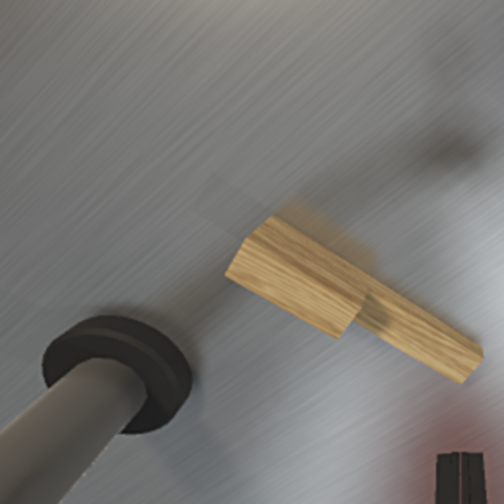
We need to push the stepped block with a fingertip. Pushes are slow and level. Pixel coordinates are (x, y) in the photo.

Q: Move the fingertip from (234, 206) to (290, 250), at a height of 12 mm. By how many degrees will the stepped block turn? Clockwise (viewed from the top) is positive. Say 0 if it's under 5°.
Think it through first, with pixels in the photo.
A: In the photo, it goes mostly right.
The center of mass is at (341, 295). Projected to the push's height, it's at (342, 291).
The push's line passes through the center of mass.
Pushing right, through the center of mass, slides it with almost no turn.
Answer: 0
